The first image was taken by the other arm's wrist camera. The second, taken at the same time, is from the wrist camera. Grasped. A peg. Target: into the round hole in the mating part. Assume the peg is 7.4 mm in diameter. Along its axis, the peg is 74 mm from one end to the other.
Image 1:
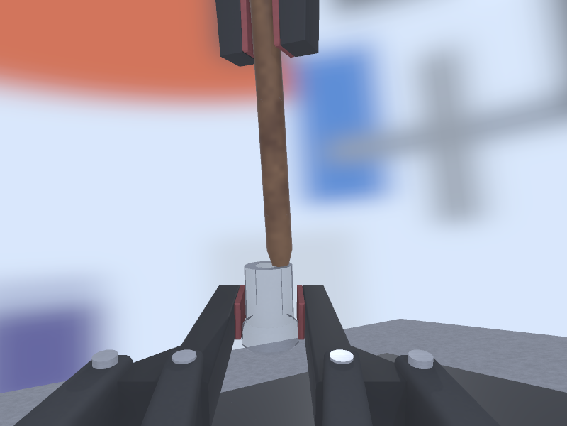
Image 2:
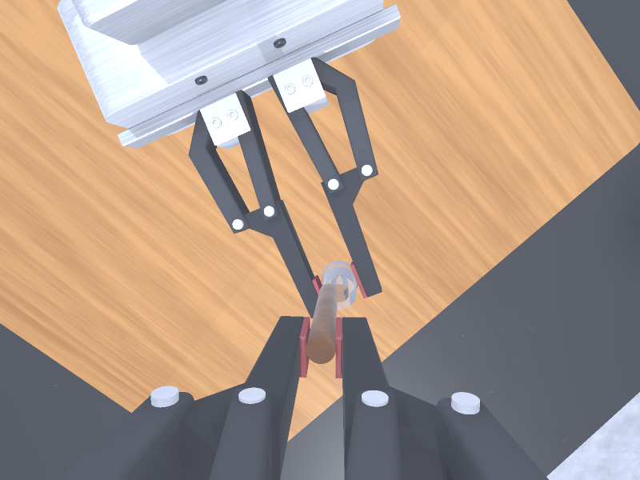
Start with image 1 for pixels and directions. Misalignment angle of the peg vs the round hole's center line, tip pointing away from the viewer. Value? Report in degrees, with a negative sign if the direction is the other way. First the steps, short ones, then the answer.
Tip at (280, 264)
50 mm back along its center line: (269, 83)
If it were straight, that would be at (275, 87)
The difference has a component of 4.2 px toward the viewer
At about 0.98 px/mm, that's 4.2 / 0.98 = 4.3 mm
Its rear end leans asin(4.3 / 50) = 5° that way, so its tip points away from the viewer
So: 5
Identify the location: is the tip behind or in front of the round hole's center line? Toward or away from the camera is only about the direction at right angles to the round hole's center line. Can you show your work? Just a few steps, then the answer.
Image 1: tip at (280, 264), round hole at (268, 265)
Image 2: tip at (328, 290), round hole at (339, 293)
Let g be the gap along the axis, d the offset away from image 1's camera, and s the offset to the right in image 1
s ≈ 3.6 mm
In image 1 it looks 0.0 mm out along the axis: 0.98 g + 0.18 d = 0.0
In image 2 it looks -1.1 mm out along the axis: 0.29 g + 0.88 d + 0.38 s = -1.1
Solving: g = 0.5 mm, d = -3.0 mm
So: In front
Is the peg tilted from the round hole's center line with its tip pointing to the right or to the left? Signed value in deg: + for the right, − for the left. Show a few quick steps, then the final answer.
Tip at (280, 264)
50 mm back along its center line: (269, 83)
If it were straight, that would be at (275, 87)
The difference has a component of 6.0 px to the left
At about 3.64 px/mm, that's 6.0 / 3.64 = 1.6 mm
Its rear end leans asin(1.6 / 50) = 2° that way, so its tip points to the right
So: 2
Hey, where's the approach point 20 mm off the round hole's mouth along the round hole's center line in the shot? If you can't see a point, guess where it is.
(266, 197)
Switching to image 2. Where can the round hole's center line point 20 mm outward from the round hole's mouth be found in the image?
(339, 308)
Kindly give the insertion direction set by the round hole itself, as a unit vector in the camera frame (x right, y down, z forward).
[0.04, -0.17, 0.98]
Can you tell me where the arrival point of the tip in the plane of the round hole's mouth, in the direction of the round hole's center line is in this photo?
(328, 290)
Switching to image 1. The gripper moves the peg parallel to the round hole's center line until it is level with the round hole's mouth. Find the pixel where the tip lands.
(280, 266)
